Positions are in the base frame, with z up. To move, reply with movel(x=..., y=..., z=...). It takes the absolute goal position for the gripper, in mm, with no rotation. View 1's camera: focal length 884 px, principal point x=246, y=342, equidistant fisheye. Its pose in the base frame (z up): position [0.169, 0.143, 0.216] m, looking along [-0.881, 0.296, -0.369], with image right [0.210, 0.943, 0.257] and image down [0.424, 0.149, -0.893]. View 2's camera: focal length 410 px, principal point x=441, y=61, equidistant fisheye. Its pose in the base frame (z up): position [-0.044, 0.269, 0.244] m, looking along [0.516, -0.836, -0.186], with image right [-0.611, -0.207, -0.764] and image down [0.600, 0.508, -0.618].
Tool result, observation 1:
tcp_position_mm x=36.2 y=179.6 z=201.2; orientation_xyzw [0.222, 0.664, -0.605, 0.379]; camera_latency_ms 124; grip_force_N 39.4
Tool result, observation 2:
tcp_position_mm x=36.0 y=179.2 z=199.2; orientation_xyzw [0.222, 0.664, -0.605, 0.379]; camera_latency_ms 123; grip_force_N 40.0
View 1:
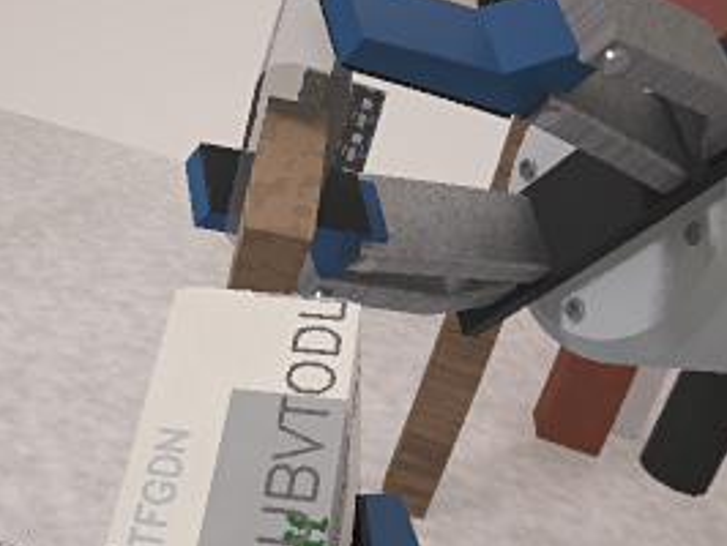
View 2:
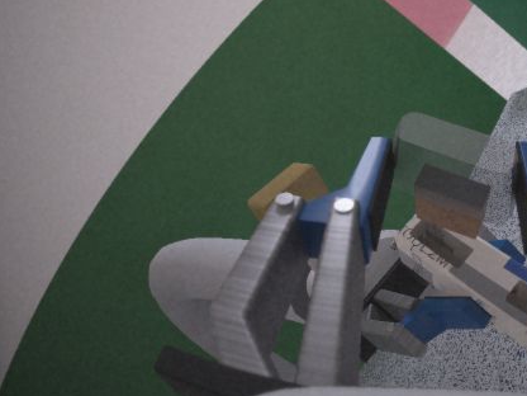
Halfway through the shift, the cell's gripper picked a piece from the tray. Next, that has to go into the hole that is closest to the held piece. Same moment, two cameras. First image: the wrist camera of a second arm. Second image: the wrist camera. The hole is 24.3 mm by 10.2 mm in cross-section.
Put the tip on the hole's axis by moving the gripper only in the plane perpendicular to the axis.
movel(x=38.3, y=184.0, z=200.6)
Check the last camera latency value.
123 ms
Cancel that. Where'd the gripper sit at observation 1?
x=36.2 y=179.6 z=201.2
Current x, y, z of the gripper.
x=36.0 y=179.2 z=199.2
